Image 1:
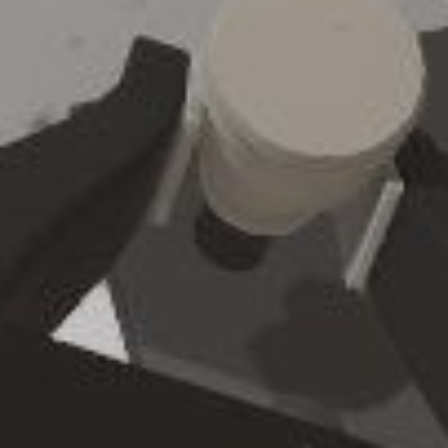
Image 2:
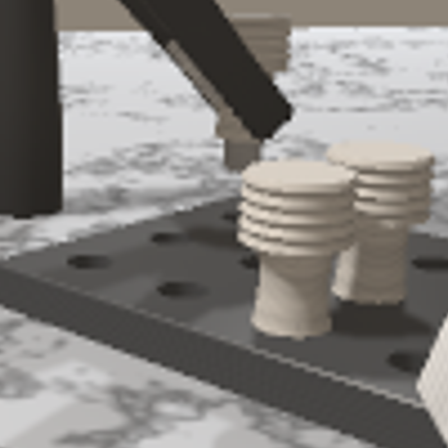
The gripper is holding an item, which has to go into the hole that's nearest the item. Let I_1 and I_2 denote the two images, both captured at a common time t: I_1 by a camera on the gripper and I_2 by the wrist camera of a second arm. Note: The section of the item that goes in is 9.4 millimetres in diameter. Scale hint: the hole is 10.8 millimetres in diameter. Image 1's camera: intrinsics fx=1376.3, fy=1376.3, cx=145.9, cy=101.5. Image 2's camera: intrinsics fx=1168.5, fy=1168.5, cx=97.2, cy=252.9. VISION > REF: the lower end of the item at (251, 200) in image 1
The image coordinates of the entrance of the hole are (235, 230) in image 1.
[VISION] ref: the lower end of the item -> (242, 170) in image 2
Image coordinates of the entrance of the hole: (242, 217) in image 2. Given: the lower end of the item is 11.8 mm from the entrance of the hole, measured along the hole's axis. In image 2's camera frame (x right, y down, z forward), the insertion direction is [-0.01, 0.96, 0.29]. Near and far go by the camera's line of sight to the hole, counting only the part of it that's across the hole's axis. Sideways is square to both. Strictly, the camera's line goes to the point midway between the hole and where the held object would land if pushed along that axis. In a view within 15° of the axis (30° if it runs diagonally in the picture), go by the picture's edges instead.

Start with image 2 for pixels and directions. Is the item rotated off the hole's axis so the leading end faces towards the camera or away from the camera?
towards
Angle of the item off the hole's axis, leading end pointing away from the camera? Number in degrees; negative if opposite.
-2
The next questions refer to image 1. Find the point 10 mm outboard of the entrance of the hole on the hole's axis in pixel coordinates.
(251, 203)
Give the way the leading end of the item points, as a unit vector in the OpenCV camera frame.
[-0.10, 0.41, 0.91]
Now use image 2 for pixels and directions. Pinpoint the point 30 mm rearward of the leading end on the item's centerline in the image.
(246, 47)
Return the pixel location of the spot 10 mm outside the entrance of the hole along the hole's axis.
(244, 178)
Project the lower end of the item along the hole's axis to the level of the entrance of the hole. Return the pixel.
(240, 217)
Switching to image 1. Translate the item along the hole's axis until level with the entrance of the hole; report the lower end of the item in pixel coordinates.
(231, 232)
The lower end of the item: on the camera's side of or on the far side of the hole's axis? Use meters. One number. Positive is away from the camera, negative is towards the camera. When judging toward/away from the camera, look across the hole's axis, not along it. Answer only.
0.000
